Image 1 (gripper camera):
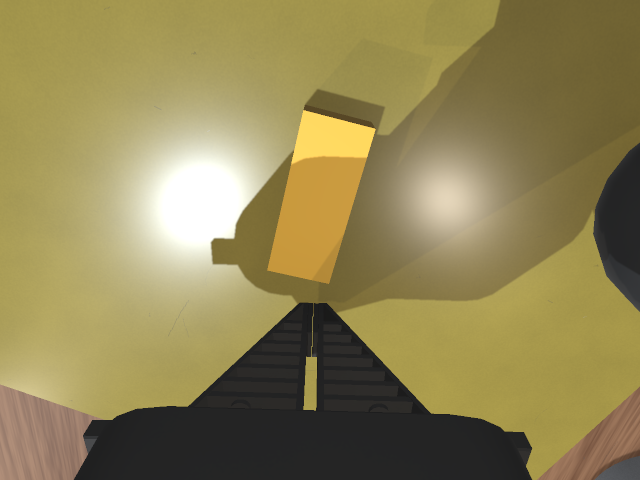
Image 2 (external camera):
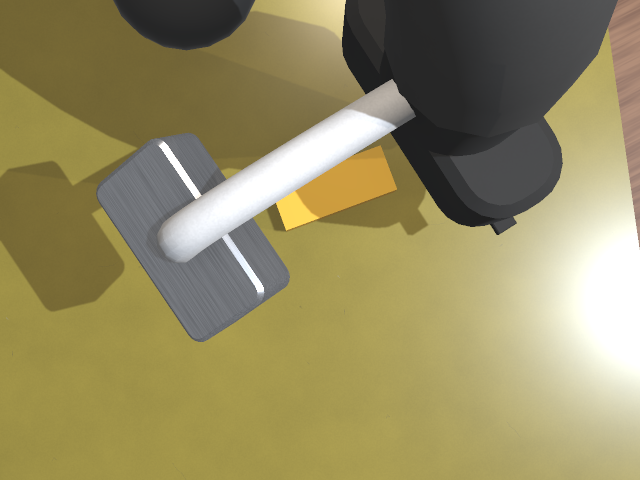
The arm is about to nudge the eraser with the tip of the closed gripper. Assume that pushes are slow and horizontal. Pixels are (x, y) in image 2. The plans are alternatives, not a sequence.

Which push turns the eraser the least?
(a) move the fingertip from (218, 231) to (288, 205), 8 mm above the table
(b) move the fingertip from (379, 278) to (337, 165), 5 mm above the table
(a)
